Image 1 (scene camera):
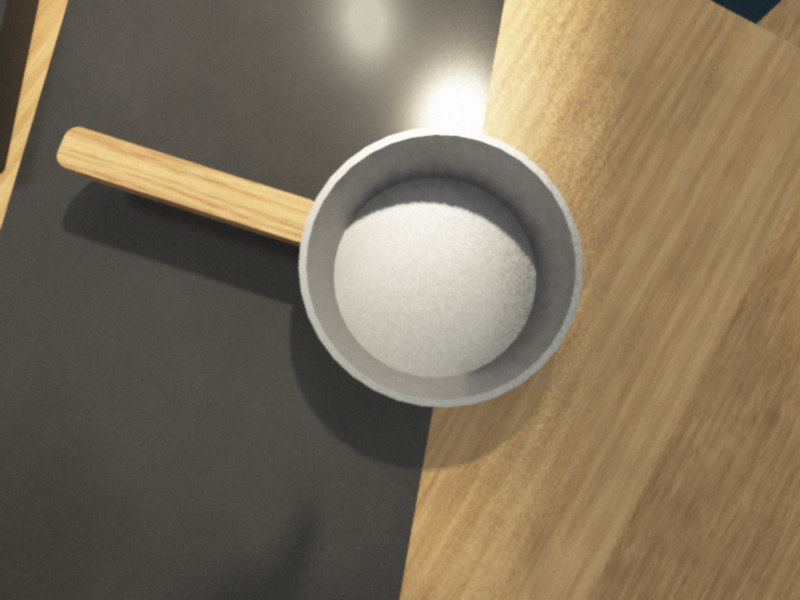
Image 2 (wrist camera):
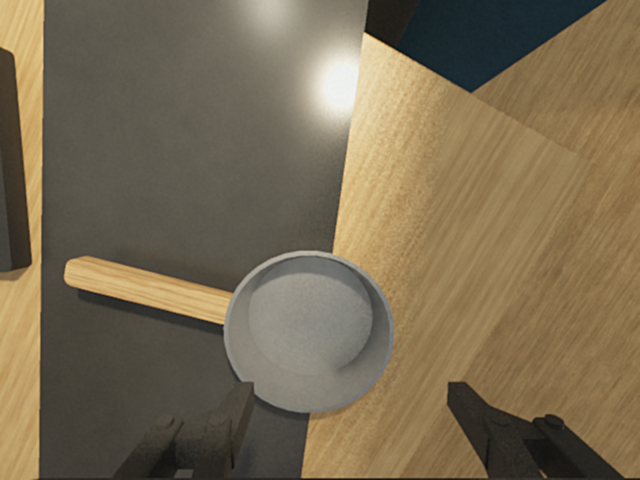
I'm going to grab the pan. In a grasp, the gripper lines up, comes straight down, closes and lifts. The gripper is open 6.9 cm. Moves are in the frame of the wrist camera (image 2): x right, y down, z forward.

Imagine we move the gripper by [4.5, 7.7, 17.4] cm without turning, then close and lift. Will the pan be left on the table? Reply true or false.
true

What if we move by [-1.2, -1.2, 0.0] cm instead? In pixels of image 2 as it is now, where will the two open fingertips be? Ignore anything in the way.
[220, 359] and [413, 358]

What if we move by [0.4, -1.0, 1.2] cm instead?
[269, 353] and [443, 353]

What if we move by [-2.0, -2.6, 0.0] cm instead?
[198, 321] and [390, 320]

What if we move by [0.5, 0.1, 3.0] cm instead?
[279, 363] and [432, 362]

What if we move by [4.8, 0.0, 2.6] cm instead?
[375, 364] and [532, 364]

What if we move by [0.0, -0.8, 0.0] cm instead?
[254, 372] and [447, 371]

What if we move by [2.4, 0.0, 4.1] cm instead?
[321, 353] and [463, 352]
